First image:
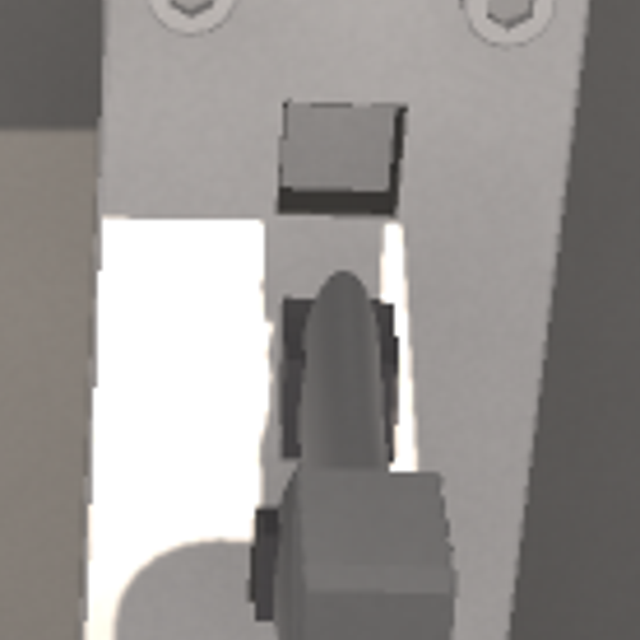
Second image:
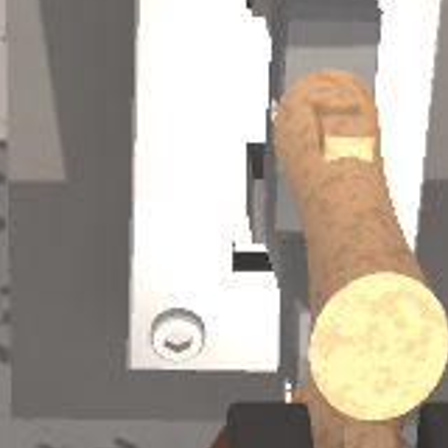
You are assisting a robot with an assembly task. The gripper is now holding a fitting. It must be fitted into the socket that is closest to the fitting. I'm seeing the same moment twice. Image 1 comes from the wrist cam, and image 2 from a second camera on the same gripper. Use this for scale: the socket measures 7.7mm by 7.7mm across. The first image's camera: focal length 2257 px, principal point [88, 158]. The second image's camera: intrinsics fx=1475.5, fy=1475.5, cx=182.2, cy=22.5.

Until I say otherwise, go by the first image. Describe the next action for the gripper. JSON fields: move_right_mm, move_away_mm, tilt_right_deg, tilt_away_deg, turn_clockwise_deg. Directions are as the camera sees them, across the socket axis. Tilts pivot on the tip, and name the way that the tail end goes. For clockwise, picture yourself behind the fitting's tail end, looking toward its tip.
{"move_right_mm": 2.7, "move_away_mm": -10.8, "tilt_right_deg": 2, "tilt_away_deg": -1, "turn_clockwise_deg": 2}
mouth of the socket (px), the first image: [341, 160]
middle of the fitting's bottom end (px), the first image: [334, 345]
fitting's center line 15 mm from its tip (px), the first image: [345, 466]
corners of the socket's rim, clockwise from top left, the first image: [286, 104], [404, 108], [393, 215], [279, 211]
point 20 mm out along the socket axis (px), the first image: [369, 297]
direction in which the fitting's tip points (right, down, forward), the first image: [0.06, -0.41, 0.91]
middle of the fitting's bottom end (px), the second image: [280, 171]
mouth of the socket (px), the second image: [270, 239]
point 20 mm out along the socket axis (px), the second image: [286, 346]
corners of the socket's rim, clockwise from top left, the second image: [236, 207], [308, 209], [303, 270], [233, 269]
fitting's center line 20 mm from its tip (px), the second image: [306, 272]
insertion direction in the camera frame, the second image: [-0.02, -0.38, 0.92]
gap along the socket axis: 5.1 mm
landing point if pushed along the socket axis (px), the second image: [276, 148]
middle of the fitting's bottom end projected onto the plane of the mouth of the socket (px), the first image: [328, 309]
